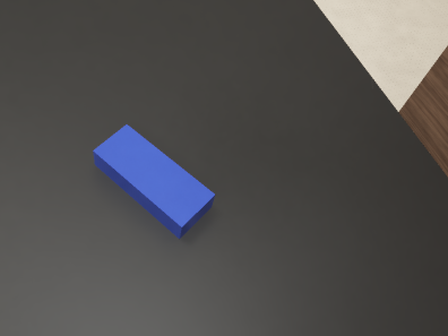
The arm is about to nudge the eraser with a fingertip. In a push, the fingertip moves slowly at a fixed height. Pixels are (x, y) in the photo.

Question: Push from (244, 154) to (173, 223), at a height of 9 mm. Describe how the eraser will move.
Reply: It slides, and turns clockwise by about 40° (seen from above).
